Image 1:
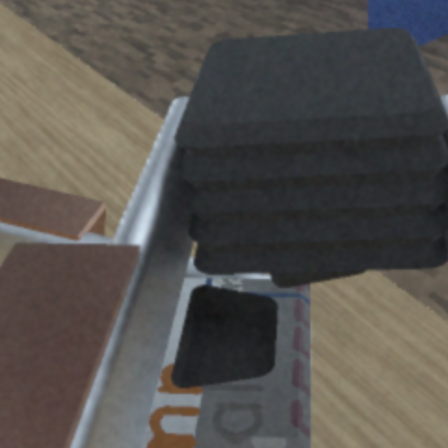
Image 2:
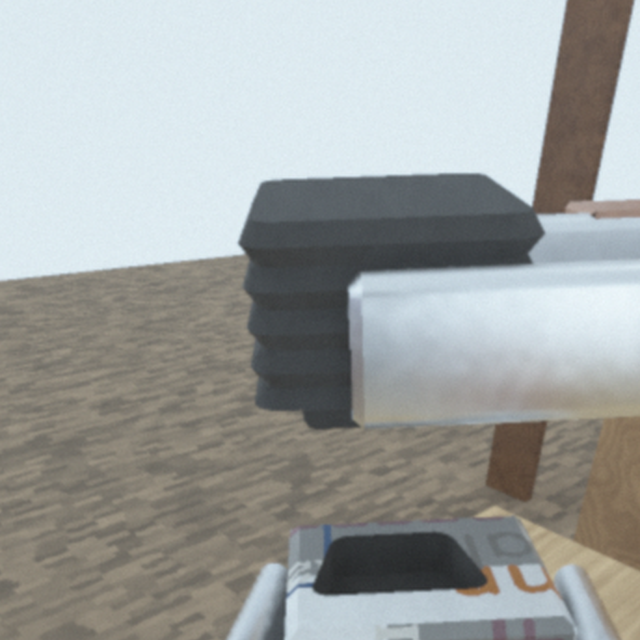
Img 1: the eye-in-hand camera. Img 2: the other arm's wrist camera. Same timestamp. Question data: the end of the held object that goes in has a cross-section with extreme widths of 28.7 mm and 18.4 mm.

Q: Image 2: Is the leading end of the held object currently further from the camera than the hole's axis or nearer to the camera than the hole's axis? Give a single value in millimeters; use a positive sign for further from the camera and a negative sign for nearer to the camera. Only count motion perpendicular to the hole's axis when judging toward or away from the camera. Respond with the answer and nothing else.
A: 18.8
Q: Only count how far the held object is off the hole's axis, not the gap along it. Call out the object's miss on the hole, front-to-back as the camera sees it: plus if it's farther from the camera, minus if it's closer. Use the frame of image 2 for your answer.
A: +18.8 mm
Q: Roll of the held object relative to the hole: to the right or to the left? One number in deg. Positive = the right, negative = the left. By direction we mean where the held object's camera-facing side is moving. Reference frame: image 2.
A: 0
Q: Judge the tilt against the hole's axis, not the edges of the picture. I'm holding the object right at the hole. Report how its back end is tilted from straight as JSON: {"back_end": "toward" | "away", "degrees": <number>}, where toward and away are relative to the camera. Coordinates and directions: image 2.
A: {"back_end": "toward", "degrees": 3}
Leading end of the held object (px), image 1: x=321, y=241
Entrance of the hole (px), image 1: x=228, y=332
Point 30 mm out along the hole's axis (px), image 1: x=220, y=206
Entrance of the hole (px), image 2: x=395, y=561
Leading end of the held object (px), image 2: x=381, y=406
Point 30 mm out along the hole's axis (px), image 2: x=396, y=399
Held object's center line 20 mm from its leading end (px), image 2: x=381, y=295
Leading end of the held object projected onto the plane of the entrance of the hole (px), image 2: x=381, y=510
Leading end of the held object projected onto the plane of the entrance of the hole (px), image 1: x=322, y=332
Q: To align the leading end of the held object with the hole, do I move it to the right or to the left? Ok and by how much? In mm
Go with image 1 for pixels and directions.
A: 19.0 mm left
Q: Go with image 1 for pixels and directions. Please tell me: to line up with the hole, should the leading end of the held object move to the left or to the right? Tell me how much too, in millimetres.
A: 19.0 mm left
